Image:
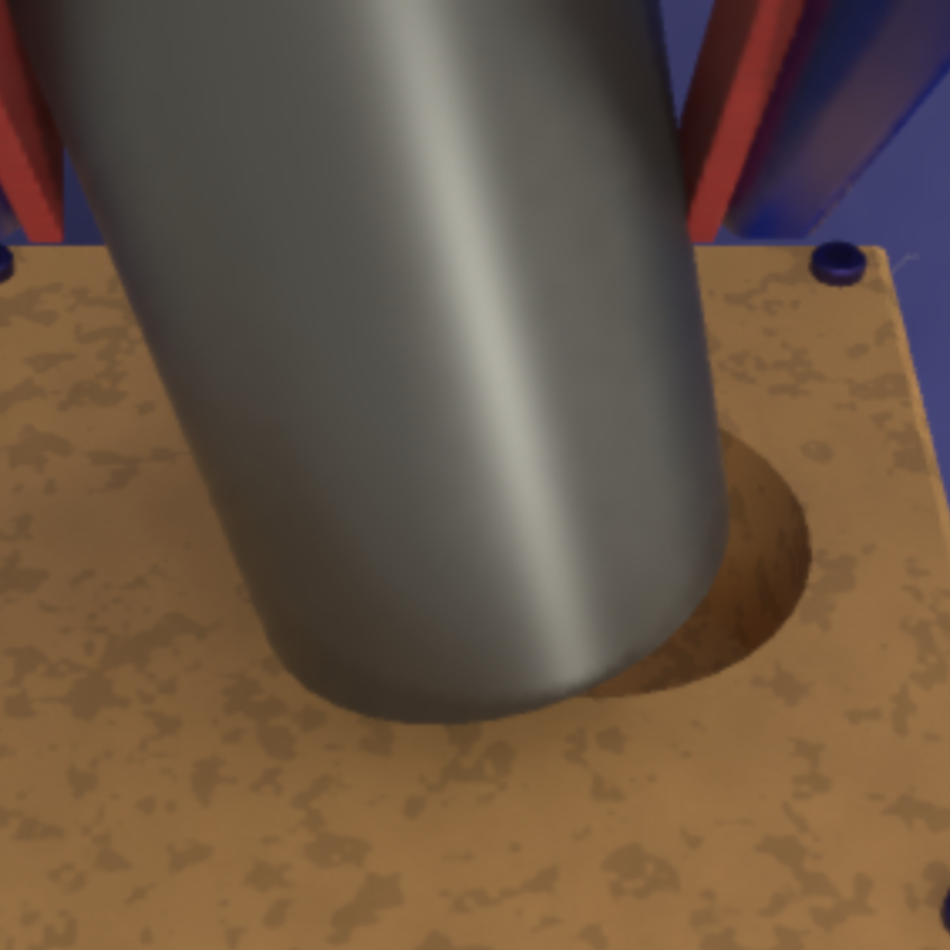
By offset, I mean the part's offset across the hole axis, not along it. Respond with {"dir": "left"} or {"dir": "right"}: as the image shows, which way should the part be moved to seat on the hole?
{"dir": "right"}
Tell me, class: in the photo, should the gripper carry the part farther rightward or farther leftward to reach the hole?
It should carry it farther rightward.
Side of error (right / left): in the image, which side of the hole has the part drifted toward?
Left
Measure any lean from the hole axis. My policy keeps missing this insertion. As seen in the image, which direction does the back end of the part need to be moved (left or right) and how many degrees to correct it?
Right, 13.8 degrees
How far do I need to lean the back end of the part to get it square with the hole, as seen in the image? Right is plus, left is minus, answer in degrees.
13.8°
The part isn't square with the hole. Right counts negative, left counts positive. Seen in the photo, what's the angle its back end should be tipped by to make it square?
-13.8°
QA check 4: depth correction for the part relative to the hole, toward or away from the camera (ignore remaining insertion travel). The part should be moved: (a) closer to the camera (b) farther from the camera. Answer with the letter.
b
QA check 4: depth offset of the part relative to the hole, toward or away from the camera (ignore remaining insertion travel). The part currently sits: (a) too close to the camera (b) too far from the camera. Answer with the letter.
a
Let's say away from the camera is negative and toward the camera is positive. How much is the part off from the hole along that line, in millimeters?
+8.9 mm
